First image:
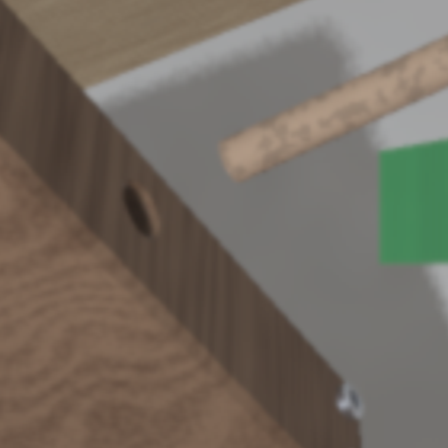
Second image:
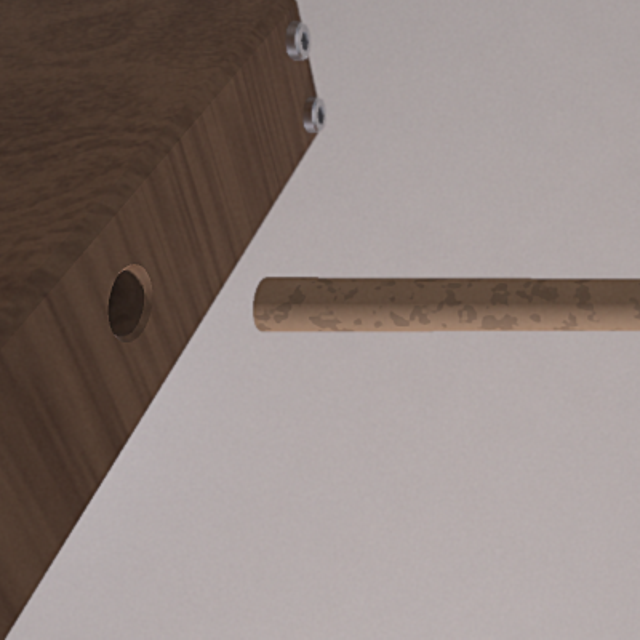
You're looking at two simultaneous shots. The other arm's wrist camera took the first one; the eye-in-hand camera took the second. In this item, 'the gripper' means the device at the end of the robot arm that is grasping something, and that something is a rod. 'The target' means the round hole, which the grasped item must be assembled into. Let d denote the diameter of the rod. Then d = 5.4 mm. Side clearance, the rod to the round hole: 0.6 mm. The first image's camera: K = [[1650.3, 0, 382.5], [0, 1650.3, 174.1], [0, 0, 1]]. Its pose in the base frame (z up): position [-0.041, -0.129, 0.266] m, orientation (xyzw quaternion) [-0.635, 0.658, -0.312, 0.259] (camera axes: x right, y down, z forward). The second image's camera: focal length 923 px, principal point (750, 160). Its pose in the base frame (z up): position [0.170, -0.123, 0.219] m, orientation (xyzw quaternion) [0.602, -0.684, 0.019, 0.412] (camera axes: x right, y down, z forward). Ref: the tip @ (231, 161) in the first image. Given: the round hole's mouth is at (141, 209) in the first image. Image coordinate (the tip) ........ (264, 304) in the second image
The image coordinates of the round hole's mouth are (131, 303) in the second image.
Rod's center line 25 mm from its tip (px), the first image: (419, 74)
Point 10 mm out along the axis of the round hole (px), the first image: (212, 176)
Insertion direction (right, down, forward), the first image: [-0.88, 0.39, 0.28]
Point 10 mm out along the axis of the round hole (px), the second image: (236, 303)
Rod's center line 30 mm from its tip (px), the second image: (568, 304)
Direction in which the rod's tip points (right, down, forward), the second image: [-1.00, -0.02, -0.09]
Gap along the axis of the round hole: 13 mm
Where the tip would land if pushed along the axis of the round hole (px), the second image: (127, 304)
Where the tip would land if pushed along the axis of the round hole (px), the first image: (138, 203)
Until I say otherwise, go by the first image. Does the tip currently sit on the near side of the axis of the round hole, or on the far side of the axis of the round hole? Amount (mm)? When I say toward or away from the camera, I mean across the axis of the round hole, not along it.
0 mm
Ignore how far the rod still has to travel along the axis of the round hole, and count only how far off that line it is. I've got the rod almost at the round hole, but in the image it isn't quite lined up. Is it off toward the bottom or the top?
top
